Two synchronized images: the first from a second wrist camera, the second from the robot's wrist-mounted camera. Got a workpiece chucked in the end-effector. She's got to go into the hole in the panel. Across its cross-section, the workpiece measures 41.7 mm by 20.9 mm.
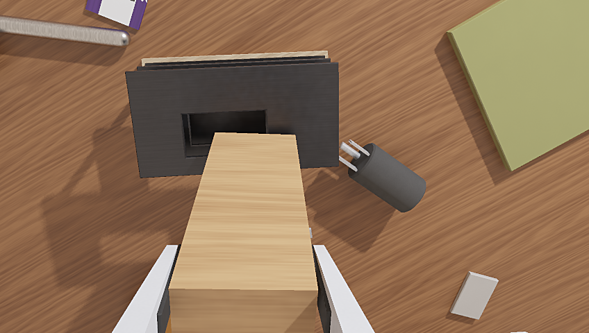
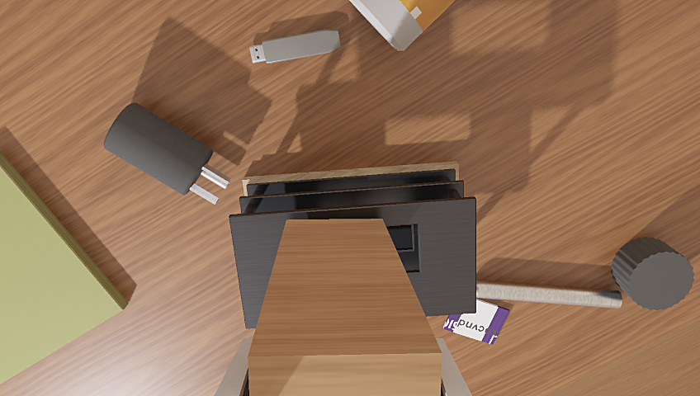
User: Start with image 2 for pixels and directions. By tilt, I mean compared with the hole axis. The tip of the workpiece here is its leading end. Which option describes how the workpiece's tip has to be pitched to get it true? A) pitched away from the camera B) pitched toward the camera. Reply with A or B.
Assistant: B
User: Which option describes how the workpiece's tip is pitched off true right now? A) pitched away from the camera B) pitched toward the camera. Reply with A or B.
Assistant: A
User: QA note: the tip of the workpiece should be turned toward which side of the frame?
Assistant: Right
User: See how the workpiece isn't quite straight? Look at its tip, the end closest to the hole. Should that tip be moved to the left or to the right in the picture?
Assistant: Right
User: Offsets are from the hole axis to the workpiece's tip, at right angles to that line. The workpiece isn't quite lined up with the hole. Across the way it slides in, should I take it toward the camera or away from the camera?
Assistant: away
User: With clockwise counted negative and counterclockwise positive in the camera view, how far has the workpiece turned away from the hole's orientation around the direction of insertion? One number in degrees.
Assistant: -4°
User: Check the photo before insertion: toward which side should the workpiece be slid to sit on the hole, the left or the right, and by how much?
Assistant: The right, 15.5 mm
